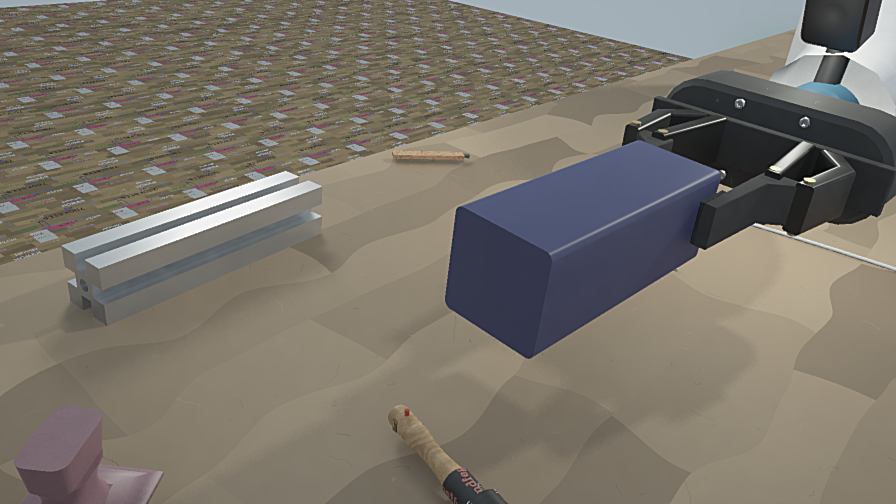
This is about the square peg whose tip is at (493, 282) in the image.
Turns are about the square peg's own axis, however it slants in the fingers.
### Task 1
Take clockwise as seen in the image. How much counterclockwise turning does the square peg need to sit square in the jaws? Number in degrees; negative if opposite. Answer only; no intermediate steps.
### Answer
2

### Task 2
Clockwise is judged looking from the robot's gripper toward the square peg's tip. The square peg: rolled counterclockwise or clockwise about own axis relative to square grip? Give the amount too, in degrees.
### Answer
Counterclockwise, 2°

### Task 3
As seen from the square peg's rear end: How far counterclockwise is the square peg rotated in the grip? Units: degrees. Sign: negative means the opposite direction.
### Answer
2

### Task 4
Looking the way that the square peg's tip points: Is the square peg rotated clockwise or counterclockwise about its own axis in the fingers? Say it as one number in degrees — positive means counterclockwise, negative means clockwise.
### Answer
2
